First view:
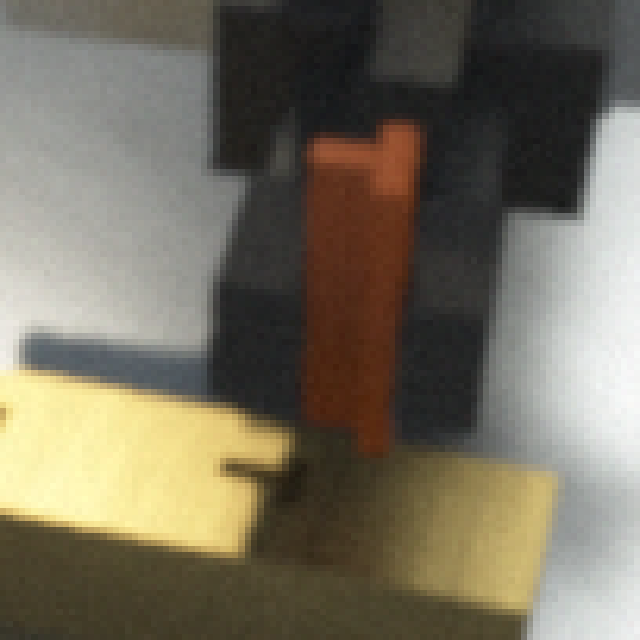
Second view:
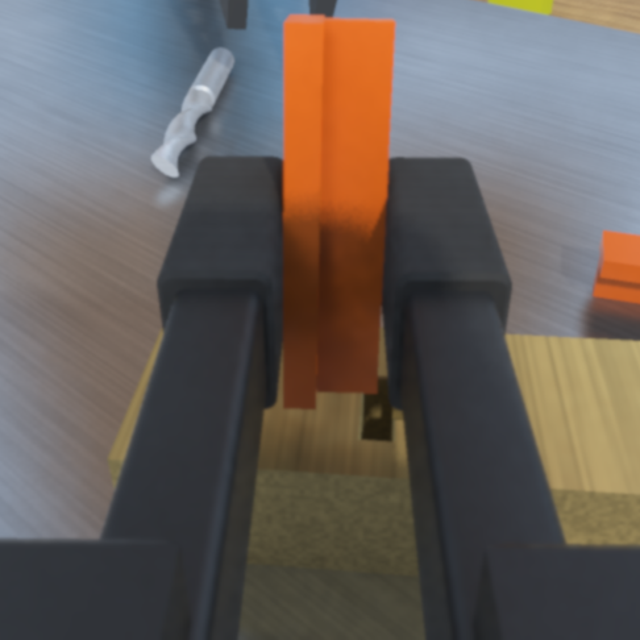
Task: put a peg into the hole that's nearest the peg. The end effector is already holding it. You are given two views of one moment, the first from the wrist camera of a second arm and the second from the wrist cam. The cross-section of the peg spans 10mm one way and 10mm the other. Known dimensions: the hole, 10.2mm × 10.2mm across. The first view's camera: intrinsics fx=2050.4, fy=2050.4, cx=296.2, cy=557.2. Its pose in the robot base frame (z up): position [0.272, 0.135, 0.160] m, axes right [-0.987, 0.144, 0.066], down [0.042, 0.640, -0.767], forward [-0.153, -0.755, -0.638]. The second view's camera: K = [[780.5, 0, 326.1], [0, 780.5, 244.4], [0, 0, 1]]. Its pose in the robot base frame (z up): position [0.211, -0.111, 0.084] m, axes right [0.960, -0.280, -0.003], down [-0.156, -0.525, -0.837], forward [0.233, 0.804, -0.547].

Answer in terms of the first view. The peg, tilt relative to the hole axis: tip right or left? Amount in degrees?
right, 2°
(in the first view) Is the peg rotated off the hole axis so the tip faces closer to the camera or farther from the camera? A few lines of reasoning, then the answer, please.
Tip at (350,418)
30 mm back along its center line: (358,223)
If it were straight, that would be at (373,185)
The difference has a component of 32.3 px closer to the camera
At about 4.87 px/mm, that's 32.3 / 4.87 = 6.6 mm
Its tail end leans asin(6.6 / 30) = 13° that way, so its tip points farther from the camera
Answer: farther
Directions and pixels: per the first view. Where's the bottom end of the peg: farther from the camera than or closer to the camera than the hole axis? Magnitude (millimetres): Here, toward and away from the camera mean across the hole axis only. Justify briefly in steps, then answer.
The first view: tip at (350,418), hole at (264,474)
The second view: tip at (331,385), hole at (405,408)
Let g be the gap along the axis, d the offset away from the first view's camera, and s the offset to the right in the first view
s ≈ 9.2 mm
In the first view it looks 7.0 mm out along the axis: 0.79 g + 0.61 d - 0.01 s = 7.0
In the second view it looks 1.7 mm out along the axis: 0.71 g - 0.69 d - 0.15 s = 1.7
Solving: g = 6.9 mm, d = 2.7 mm
Answer: farther, 2.7 mm
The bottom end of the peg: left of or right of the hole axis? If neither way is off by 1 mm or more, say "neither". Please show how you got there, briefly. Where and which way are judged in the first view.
Tip at (350,418), hole at (264,474)
Gap along the axis ≈ 7.0 mm
Pushed straight in, it lands at (345,467)
Its miss has a component of 79.5 px right
Scale that way ≈ 8.66 px/mm
Offset = 79.5 / 8.66 = 9.2 mm
Answer: right
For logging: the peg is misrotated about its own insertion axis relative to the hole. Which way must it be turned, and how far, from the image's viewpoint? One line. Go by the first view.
clockwise 4 degrees
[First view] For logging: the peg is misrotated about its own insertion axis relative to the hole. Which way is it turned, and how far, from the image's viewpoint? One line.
counterclockwise 4 degrees
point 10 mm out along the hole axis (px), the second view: (410,344)
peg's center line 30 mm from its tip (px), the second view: (338,115)
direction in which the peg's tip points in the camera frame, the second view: [-0.02, 0.94, 0.35]
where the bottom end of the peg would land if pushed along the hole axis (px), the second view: (330,430)
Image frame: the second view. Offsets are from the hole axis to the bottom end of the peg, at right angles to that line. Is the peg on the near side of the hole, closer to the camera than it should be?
Yes
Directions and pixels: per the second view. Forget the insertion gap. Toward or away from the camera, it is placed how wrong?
Too much toward the camera
